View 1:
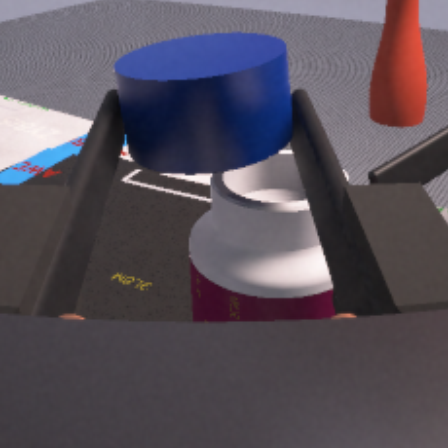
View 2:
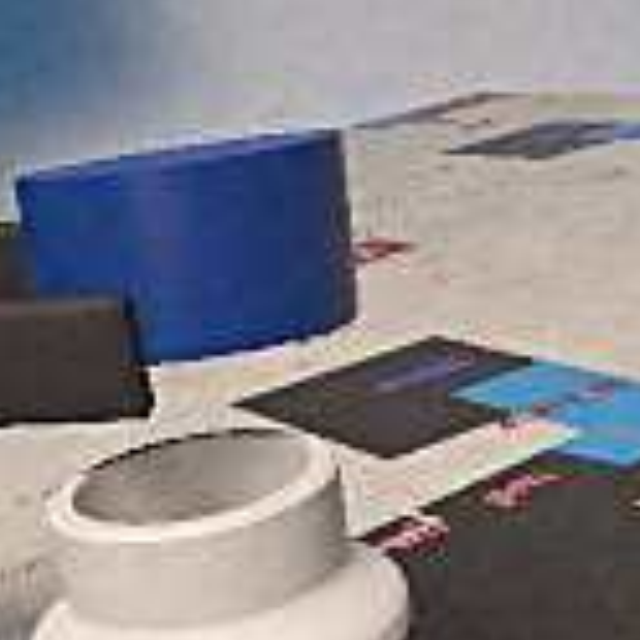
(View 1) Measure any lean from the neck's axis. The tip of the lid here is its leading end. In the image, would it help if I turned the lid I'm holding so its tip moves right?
No
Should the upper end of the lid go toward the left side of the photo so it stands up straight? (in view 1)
No
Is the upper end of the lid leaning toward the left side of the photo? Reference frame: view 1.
Yes
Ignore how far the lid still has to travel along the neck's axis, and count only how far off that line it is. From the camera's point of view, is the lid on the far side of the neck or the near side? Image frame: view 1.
The near side
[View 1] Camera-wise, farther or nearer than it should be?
Nearer
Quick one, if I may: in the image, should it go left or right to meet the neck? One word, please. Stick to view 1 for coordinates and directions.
right
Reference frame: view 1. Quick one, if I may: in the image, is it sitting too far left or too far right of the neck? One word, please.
left
